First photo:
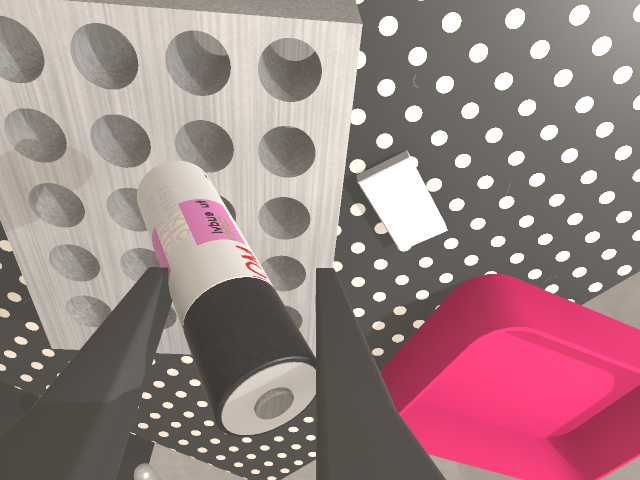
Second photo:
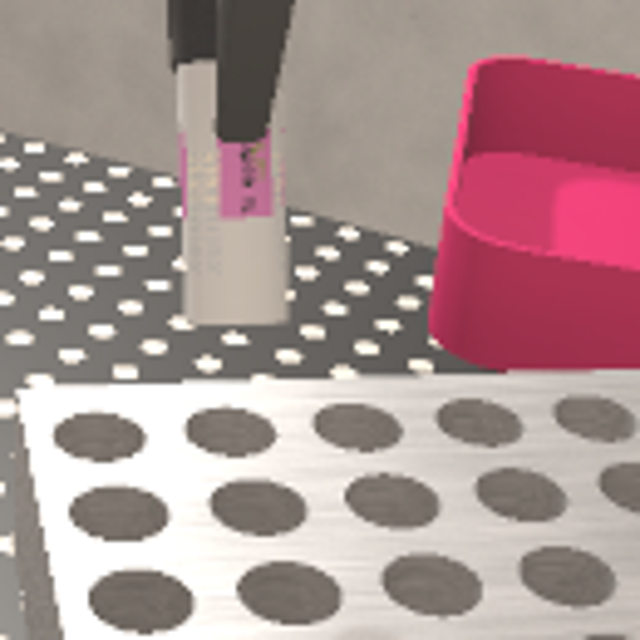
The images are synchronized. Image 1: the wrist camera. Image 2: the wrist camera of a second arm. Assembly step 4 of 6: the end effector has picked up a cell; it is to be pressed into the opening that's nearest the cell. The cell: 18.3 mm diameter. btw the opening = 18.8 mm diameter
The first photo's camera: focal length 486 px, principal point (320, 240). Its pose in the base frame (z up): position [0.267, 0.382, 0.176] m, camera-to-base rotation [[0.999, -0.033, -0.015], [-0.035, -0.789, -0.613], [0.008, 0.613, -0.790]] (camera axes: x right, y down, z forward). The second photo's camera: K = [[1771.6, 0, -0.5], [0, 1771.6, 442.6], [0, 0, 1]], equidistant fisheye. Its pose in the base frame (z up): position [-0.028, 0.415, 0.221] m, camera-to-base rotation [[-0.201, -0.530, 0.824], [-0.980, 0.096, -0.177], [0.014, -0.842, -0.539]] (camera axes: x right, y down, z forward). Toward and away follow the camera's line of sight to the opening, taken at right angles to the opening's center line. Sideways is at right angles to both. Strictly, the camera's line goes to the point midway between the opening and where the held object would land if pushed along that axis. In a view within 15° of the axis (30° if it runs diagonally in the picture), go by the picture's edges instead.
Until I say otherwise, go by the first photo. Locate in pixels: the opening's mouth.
(204, 147)

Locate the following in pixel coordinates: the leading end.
(174, 193)

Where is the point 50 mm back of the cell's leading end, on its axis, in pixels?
(241, 333)

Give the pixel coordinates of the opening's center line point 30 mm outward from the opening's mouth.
(185, 197)

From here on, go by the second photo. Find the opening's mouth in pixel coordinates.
(258, 507)

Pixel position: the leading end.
(237, 323)

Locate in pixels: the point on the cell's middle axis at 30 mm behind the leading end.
(231, 152)

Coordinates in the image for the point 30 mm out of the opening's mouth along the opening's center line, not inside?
(273, 368)

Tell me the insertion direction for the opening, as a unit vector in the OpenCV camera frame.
[-0.01, 0.84, 0.54]

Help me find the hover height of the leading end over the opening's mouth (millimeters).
39.4 mm

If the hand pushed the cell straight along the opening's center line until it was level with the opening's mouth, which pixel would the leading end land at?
(219, 508)

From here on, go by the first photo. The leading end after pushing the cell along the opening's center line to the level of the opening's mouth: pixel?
(203, 125)

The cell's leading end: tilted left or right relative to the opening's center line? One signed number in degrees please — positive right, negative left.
-23

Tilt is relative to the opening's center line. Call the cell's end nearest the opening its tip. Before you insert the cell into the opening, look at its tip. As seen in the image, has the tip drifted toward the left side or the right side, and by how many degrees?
The left side, 23 degrees

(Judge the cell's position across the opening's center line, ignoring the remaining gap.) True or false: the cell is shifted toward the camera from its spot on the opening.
True

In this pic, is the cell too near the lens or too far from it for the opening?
Too near

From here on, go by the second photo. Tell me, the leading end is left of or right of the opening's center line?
left
